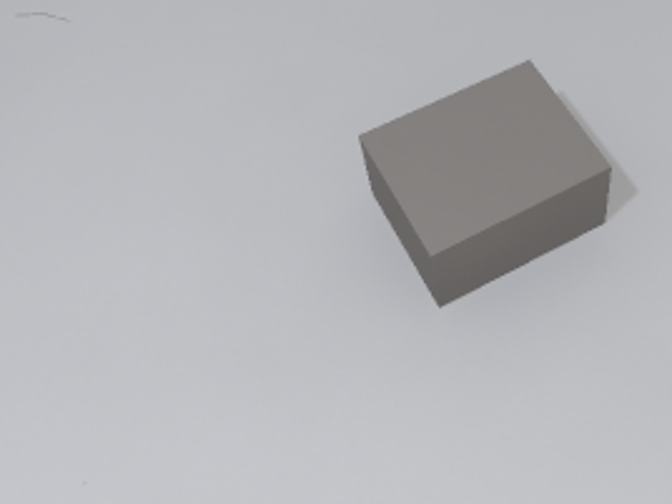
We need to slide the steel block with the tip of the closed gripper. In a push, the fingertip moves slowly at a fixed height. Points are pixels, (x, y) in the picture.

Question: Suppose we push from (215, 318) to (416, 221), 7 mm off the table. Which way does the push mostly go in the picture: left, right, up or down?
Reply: right

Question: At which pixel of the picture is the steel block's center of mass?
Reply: (485, 180)

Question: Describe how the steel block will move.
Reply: It slides along with almost no turn.
